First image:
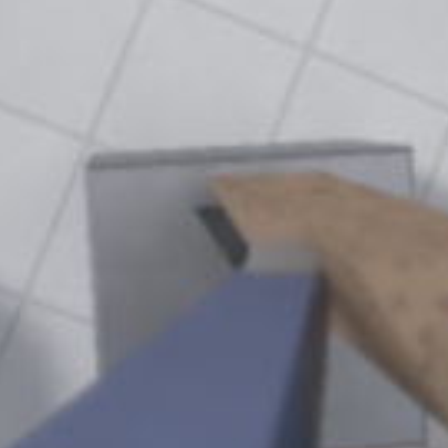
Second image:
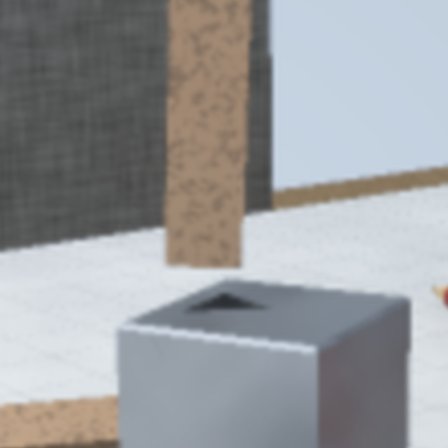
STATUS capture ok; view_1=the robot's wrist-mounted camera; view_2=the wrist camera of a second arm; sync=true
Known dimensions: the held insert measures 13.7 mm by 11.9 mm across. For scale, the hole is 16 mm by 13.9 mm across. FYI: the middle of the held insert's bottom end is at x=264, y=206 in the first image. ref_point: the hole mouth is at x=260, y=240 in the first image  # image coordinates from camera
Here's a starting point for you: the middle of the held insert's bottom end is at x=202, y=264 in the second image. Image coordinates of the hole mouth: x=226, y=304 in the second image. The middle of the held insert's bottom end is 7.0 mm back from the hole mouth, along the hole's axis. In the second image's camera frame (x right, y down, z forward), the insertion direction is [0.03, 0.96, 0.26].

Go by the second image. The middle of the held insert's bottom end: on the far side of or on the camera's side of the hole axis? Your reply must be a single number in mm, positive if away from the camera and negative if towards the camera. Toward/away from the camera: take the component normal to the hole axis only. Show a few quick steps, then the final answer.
Tip at x=202, y=264, hole at x=226, y=304
Gap along the axis ≈ 7.0 mm
Pushed straight in, it lands at x=203, y=301
Its miss has a component of 2.9 px away from the camera
Scale that way ≈ 1.29 px/mm
Offset = 2.9 / 1.29 = 2.2 mm
Answer: 2.2
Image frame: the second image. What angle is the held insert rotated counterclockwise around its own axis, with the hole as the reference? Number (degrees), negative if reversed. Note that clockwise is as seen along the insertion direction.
-1
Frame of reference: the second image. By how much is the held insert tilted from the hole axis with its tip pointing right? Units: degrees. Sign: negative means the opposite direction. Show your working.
Tip at x=202, y=264
30 mm back along its center line: x=207, y=95
If it were straight, that would be at x=200, y=96
The difference has a component of 7.2 px right
At about 5.72 px/mm, that's 7.2 / 5.72 = 1.3 mm
Its tail end leans asin(1.3 / 30) = 2° that way, so its tip points left
Answer: -2
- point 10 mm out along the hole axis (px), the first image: x=268, y=247
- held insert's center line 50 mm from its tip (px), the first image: x=346, y=253
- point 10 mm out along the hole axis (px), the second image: x=225, y=249
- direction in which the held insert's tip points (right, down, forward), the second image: [-0.01, 0.97, 0.24]
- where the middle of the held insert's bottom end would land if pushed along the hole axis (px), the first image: x=258, y=203
